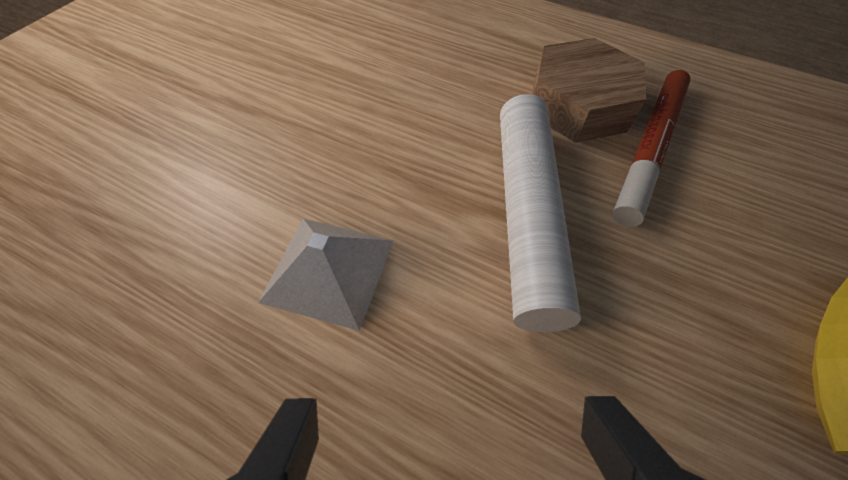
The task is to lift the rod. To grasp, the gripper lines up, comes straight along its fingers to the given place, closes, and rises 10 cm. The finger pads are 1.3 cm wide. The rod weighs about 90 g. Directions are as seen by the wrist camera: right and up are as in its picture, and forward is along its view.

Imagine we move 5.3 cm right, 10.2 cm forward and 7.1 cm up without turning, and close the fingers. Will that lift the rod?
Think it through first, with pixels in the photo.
Open fingertips: [467, 202] and [608, 203]
Their height above the table: 2.1 cm
Way in: clear.
The fingers overlap it by 1.9 cm from their tips.
Width at the pads: 2.9 cm
Once gripped, the pads press on it about 5° from head-on.
Weight: about 90 g
Center of mass: [533, 200]
The pads can hold that.
Answer: Yes.

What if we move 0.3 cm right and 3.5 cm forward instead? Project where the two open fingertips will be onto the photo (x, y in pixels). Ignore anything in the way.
[349, 377] and [554, 376]

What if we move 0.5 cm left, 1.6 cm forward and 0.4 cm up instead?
[316, 386] and [549, 384]

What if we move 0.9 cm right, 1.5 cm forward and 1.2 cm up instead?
[357, 361] and [591, 360]

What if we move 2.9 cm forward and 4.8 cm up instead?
[338, 249] and [551, 249]

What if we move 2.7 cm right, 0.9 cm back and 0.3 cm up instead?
[412, 423] and [698, 421]

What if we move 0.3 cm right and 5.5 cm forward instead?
[358, 361] and [539, 360]

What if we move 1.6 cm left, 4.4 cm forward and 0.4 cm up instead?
[304, 361] and [499, 359]

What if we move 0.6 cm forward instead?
[323, 410] and [574, 408]
